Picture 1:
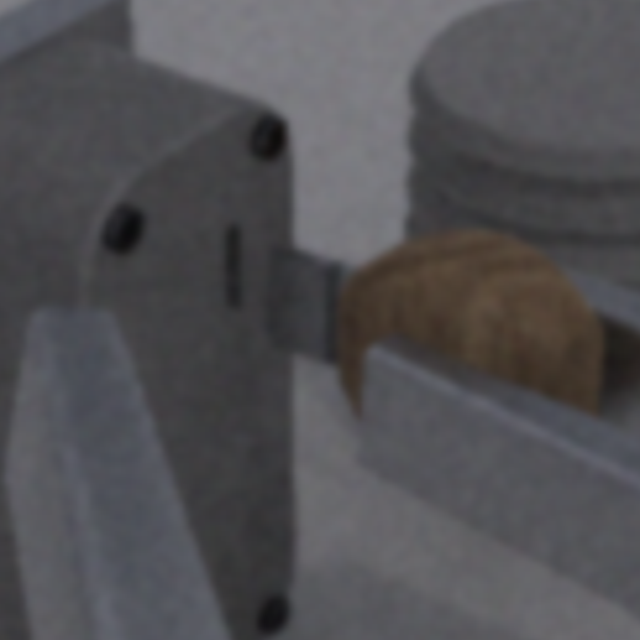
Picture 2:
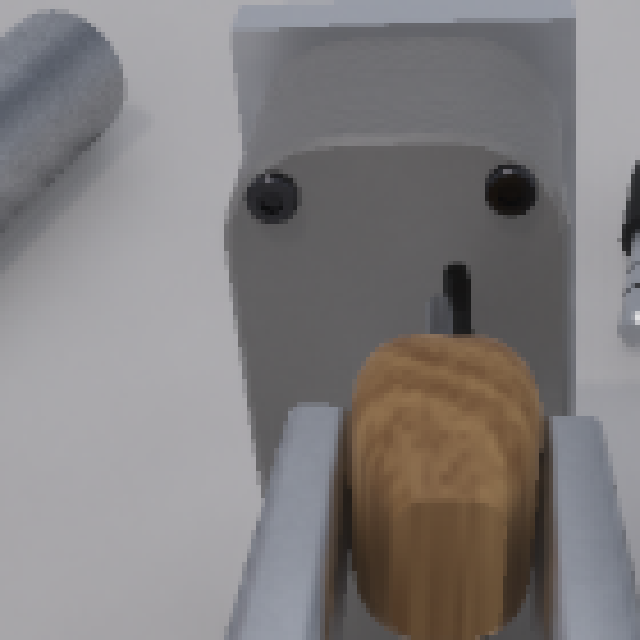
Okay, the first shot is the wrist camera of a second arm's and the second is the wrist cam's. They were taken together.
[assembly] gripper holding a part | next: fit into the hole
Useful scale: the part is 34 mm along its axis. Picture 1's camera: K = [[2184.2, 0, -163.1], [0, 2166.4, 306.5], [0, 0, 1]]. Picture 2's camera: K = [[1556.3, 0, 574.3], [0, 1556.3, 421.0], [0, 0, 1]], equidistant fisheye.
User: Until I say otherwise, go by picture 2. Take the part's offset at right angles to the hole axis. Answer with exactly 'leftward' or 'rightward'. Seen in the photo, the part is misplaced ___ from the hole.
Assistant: leftward

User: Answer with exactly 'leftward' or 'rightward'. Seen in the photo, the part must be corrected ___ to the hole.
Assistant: rightward

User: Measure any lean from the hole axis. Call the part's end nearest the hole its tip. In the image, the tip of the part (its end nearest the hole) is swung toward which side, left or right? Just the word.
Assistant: left

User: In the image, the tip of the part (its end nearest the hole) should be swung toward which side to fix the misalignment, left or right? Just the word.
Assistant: right

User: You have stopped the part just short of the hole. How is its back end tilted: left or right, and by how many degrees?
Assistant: Right, 3°

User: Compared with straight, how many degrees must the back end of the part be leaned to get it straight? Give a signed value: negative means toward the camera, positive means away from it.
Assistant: +3°

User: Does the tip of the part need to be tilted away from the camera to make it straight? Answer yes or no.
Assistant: no

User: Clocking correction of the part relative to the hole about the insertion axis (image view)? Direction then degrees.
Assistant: CCW 5 deg

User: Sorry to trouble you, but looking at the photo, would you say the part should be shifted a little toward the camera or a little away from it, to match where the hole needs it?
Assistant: away
